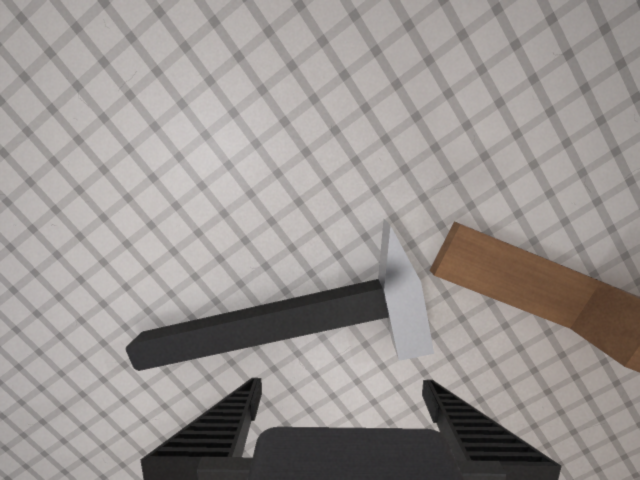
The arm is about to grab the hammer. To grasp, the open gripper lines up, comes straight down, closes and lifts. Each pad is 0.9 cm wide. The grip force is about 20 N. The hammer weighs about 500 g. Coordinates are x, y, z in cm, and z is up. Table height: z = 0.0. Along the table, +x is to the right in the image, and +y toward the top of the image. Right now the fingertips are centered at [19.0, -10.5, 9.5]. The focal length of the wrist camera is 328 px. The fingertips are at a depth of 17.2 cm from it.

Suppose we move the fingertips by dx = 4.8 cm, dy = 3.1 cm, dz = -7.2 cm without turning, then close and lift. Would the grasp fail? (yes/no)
no

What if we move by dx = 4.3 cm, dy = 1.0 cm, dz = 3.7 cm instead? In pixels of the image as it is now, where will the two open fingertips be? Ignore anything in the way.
[349, 425] and [556, 428]

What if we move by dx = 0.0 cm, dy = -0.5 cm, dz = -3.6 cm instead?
[272, 354] and [405, 356]

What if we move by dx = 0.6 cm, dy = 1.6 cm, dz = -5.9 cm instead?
[286, 307] and [408, 308]

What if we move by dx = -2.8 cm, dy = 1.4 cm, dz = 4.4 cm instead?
[166, 429] and [383, 432]
